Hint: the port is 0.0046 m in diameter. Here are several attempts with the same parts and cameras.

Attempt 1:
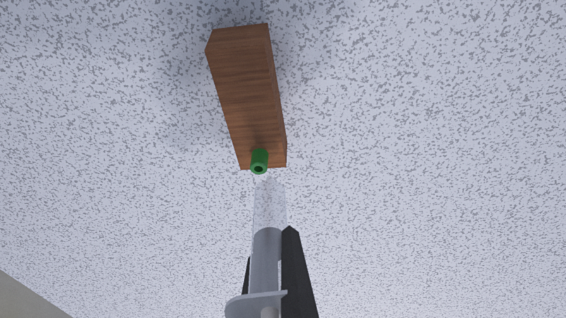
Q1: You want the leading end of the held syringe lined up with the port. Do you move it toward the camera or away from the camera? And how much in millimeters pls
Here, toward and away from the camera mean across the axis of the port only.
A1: 2.5 mm away

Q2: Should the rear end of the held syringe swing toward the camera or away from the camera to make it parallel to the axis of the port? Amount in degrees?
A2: 13 deg away

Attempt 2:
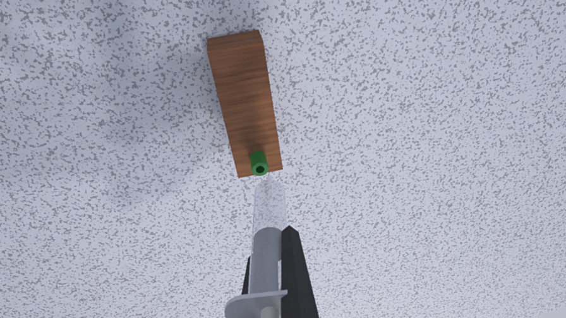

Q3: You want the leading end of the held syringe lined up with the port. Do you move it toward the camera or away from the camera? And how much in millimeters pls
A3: 2.5 mm away

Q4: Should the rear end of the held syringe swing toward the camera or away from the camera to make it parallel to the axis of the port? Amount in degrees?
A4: 4 deg away

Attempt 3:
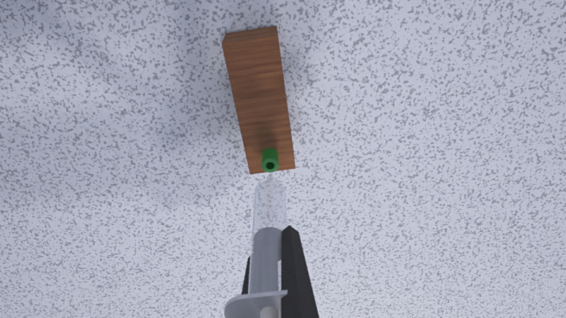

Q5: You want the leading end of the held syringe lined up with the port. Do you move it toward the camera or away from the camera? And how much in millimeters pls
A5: 0.1 mm toward

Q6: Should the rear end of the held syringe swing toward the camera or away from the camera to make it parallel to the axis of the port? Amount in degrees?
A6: 0 deg

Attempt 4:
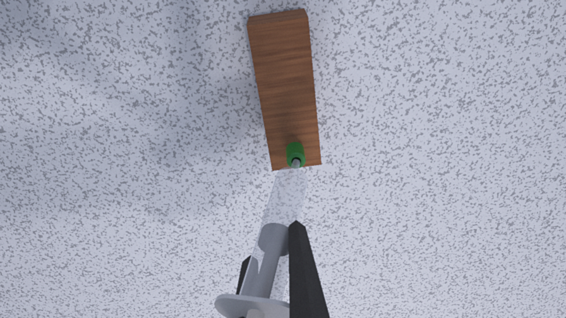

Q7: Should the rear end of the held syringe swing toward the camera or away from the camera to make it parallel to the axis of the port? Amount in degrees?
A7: 8 deg toward
